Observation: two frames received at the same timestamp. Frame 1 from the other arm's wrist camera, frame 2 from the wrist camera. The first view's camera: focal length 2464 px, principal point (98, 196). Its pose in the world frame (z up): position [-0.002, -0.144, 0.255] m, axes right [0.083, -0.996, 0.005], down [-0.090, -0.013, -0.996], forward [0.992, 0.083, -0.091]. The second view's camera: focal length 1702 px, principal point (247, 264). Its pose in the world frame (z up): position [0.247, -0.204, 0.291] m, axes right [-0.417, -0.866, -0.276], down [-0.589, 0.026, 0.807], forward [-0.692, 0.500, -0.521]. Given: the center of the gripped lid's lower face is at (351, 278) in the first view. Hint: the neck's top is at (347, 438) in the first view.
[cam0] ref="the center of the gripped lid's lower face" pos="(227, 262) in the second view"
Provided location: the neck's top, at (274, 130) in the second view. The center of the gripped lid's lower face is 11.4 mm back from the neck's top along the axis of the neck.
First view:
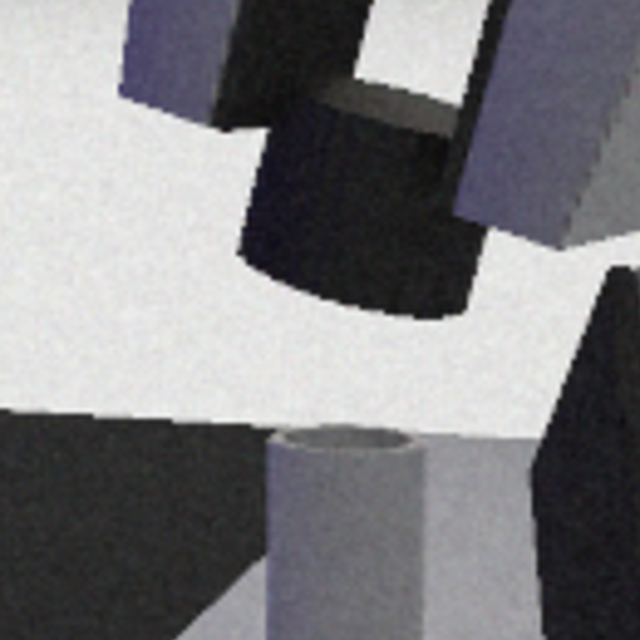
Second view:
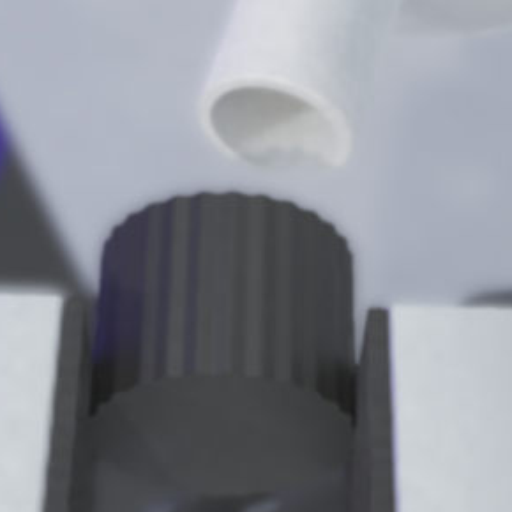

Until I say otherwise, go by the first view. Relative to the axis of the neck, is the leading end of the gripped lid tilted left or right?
left

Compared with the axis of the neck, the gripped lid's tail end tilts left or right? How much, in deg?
14 deg right

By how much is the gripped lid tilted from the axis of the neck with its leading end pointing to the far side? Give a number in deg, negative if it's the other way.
7

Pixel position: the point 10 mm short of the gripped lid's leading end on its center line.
(387, 143)

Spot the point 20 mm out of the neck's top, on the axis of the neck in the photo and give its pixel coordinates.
(351, 156)

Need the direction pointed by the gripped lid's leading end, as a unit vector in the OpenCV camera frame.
[-0.23, 0.95, 0.22]

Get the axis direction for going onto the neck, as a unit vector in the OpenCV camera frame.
[-0.01, 1.00, 0.09]

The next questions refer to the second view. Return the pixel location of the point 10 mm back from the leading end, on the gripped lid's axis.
(223, 398)

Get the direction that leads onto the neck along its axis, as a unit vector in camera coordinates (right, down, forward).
[0.28, -0.81, 0.52]

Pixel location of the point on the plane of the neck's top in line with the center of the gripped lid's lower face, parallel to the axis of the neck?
(274, 129)

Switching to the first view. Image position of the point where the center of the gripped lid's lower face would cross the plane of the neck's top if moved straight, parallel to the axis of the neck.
(348, 437)
